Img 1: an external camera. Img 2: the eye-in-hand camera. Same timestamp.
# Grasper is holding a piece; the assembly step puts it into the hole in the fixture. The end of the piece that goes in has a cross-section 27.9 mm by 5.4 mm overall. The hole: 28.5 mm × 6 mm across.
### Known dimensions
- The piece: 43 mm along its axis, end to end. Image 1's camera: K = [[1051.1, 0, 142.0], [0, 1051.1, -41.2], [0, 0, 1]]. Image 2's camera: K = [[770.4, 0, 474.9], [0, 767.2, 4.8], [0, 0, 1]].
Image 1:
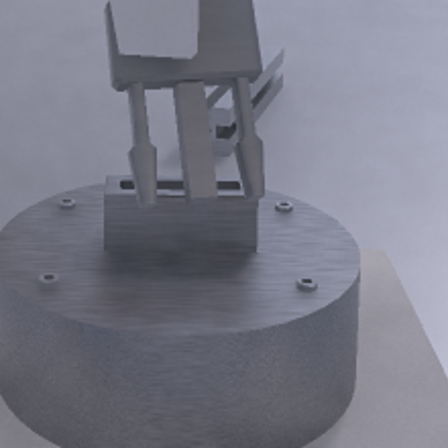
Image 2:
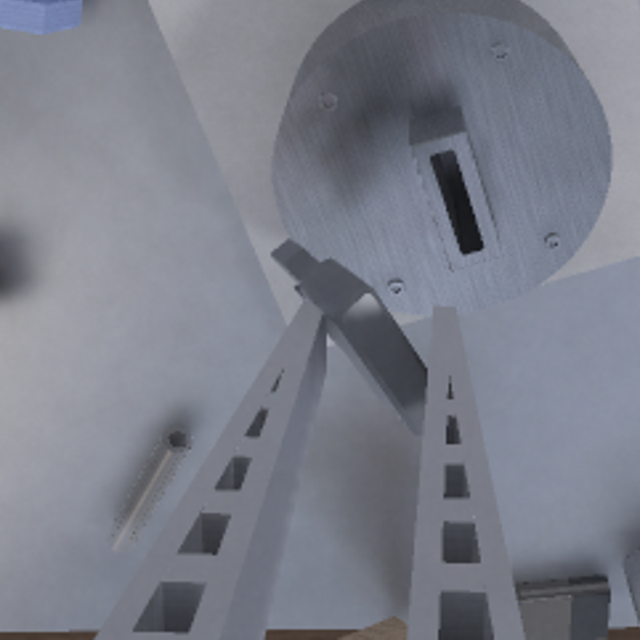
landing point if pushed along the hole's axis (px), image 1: (201, 251)
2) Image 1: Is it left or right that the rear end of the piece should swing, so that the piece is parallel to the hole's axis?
right
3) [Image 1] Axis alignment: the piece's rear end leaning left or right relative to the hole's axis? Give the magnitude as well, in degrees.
left, 8 degrees
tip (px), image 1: (202, 202)
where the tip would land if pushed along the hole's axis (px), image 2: (314, 258)
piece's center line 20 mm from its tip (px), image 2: (344, 318)
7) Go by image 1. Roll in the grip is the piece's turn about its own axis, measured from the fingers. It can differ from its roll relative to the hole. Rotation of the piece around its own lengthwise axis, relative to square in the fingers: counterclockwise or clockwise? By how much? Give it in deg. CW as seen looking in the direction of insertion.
counterclockwise, 36 degrees
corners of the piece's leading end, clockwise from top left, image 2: (269, 254), (289, 237), (346, 319), (327, 336)
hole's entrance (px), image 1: (180, 185)
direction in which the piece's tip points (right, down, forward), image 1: [0.10, 0.93, -0.37]
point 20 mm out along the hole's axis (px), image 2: (464, 254)
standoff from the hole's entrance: 10.6 mm
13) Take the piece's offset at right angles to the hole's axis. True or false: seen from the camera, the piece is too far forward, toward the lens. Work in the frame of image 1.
True
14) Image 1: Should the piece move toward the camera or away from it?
away
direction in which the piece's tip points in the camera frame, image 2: [-0.54, -0.01, 0.84]
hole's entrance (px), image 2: (457, 203)
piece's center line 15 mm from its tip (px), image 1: (193, 128)
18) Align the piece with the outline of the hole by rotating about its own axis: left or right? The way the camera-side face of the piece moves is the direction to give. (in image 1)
left
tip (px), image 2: (309, 287)
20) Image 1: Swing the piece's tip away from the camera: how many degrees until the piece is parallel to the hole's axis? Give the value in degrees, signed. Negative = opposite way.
30
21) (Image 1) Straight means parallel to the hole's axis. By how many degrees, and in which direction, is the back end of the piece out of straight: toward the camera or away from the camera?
30°, away from the camera
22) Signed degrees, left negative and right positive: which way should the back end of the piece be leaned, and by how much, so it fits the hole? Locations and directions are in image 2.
-26°
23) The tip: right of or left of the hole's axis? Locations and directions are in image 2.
left
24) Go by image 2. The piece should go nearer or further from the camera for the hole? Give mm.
Nearer, 14.8 mm.
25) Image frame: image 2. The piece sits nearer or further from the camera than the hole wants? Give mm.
Further, 14.8 mm.
